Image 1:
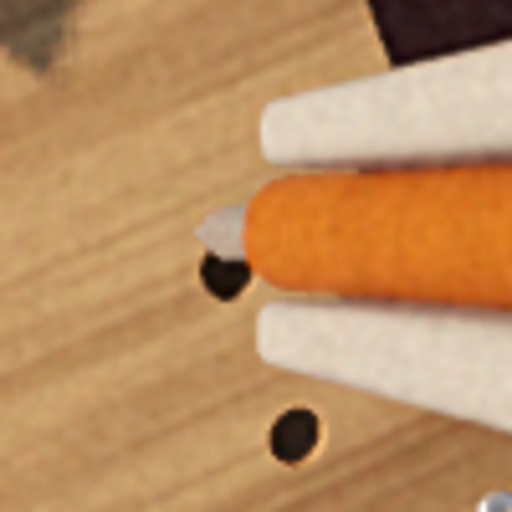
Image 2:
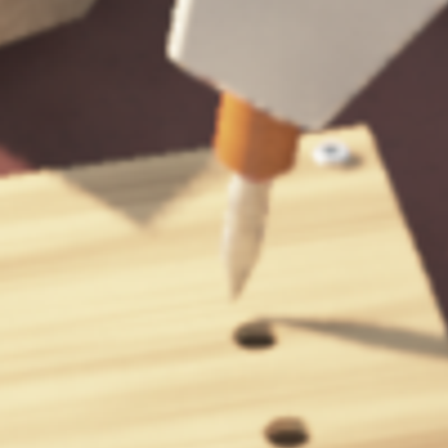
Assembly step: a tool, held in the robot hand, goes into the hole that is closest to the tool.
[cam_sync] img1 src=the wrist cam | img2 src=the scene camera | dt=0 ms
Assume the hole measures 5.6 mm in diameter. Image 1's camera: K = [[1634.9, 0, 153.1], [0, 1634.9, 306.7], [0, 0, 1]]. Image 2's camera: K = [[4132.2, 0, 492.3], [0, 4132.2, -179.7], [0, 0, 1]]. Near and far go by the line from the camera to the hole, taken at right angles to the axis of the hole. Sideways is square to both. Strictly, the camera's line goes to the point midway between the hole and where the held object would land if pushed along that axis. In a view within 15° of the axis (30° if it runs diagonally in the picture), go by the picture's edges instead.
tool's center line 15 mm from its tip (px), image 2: (251, 187)
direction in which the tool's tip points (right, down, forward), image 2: [-0.16, 0.87, 0.46]
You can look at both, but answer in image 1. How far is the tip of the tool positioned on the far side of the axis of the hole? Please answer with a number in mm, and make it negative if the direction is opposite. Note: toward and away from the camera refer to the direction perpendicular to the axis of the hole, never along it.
-5
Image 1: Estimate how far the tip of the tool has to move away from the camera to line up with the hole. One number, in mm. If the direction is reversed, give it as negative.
5
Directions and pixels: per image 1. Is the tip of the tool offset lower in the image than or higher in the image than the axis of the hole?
higher
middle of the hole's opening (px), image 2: (256, 335)
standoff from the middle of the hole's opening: 1 mm
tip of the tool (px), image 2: (233, 302)
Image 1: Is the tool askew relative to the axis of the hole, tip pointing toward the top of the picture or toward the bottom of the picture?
down
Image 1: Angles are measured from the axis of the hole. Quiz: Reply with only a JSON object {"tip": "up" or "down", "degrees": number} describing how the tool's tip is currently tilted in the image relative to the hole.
{"tip": "down", "degrees": 8}
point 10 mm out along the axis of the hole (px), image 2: (255, 262)
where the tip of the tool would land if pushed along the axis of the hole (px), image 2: (233, 311)
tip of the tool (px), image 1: (198, 231)
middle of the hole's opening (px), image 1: (230, 270)
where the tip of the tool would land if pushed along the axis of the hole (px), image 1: (194, 230)
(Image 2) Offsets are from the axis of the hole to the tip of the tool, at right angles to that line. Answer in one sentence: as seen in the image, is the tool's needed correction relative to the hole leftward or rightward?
Its needed correction is rightward.
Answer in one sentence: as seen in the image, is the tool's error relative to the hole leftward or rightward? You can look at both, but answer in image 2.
Its error is leftward.
